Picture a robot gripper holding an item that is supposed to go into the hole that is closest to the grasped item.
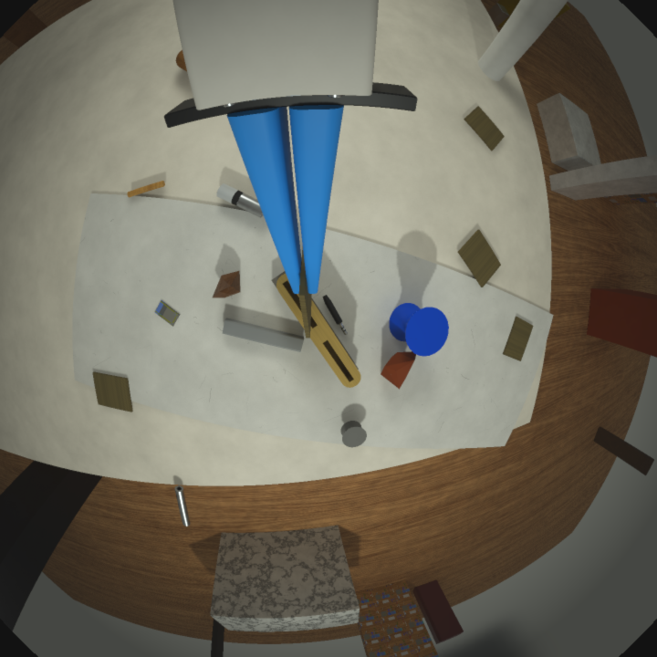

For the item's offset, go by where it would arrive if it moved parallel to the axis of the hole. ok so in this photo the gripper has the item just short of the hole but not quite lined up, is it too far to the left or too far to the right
too far to the right

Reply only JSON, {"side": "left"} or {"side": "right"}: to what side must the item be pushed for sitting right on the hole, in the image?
{"side": "left"}

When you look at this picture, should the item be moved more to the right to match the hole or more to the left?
left

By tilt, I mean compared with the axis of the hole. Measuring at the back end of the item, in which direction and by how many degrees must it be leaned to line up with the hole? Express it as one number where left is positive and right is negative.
-7°

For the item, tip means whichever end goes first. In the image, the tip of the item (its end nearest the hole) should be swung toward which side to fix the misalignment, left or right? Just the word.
left

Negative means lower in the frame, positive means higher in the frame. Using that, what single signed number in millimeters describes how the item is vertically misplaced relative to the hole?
-4.5 mm

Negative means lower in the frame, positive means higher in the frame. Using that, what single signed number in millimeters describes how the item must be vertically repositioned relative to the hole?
+4.5 mm

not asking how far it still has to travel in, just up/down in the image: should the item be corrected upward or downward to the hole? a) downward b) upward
b

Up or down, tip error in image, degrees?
Down 40°

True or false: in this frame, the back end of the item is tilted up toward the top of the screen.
True

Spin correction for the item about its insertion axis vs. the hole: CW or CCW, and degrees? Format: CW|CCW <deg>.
CCW 36
